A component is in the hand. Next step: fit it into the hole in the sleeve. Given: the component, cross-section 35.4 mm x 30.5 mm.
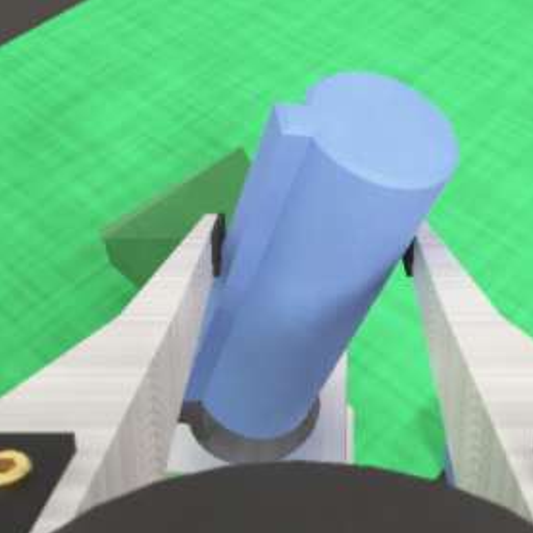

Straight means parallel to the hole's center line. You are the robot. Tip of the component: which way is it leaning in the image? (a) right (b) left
b

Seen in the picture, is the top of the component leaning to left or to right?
right

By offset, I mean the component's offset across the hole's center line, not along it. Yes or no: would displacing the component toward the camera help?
Yes

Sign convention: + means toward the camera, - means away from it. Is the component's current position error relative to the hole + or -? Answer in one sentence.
The error is -.

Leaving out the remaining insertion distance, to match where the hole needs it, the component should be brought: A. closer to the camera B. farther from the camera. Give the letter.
A

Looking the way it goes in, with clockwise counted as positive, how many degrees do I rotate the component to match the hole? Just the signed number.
+15
